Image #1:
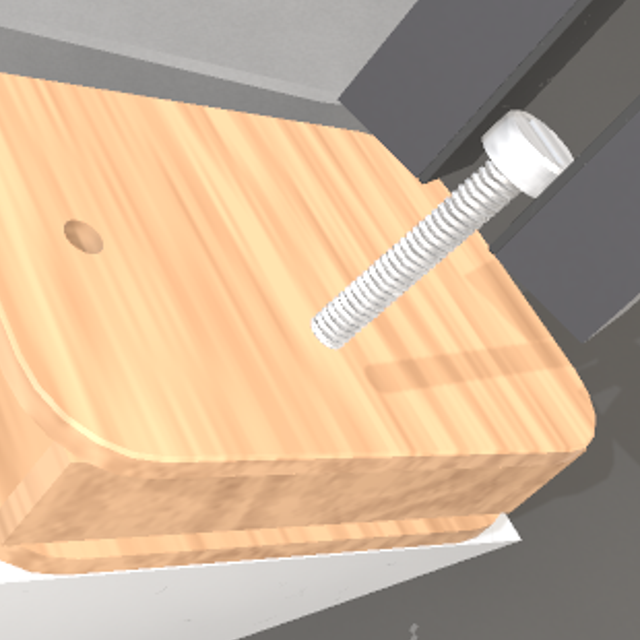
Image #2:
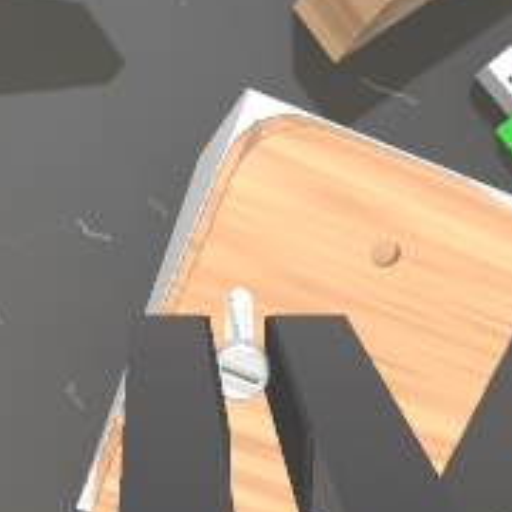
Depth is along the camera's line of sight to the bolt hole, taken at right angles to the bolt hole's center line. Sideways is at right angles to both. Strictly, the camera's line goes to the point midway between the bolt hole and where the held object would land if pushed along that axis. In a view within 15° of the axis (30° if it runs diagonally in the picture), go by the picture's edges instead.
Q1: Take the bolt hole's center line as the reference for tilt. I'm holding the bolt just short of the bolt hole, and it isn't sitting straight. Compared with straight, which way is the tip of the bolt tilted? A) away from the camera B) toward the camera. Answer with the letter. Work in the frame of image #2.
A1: B
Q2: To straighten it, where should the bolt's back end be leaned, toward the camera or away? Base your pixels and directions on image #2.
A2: It should be leaned toward the camera.
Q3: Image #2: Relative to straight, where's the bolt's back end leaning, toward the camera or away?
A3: It's leaning away from the camera.
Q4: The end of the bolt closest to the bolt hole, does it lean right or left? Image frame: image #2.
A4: It leans right.
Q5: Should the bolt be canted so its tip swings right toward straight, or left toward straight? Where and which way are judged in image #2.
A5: Left
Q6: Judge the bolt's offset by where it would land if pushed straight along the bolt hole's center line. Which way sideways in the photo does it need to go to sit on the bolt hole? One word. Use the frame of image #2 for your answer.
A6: right
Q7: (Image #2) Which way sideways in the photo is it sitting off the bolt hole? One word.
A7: left
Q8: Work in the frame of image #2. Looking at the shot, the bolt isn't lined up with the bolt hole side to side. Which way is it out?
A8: Left
